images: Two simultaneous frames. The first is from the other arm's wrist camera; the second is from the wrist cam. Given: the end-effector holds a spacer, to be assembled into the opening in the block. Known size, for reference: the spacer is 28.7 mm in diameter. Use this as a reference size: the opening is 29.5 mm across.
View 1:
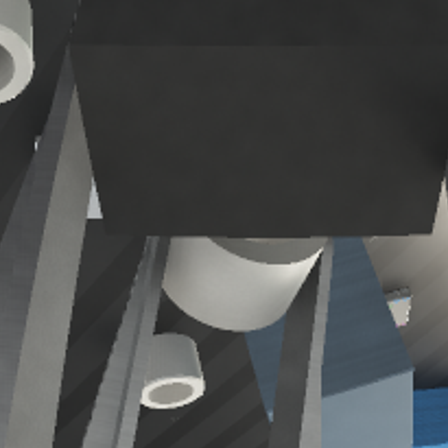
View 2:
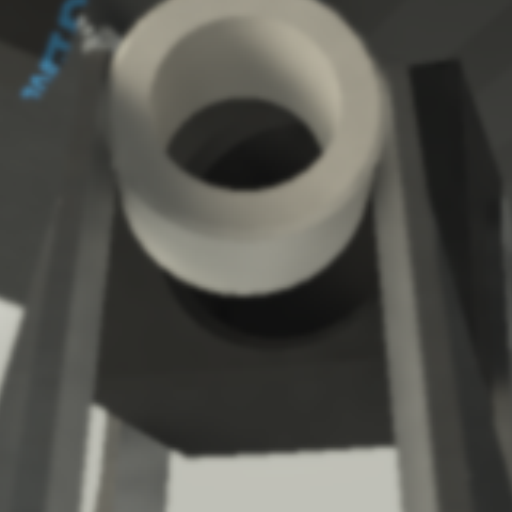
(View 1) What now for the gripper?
Tilt the spacer's tail end 19° right and 5° to the far side, pivoting on its leading end. Then push it straight in.
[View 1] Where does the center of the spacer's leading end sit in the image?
[257, 204]
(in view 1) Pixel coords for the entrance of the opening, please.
[255, 150]
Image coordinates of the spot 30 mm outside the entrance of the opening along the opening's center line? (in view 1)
[257, 254]
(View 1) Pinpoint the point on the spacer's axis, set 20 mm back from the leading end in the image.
[225, 271]
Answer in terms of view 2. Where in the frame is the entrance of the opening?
[283, 221]
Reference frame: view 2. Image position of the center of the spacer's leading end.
[244, 173]
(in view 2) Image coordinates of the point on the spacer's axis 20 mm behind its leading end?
[244, 106]
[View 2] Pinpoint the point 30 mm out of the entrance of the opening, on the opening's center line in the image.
[199, 114]
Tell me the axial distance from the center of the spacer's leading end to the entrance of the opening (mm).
14.7 mm
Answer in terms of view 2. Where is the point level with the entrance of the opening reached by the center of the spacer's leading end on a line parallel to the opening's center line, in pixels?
[281, 221]
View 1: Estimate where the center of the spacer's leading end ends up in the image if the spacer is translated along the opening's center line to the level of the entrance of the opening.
[257, 150]
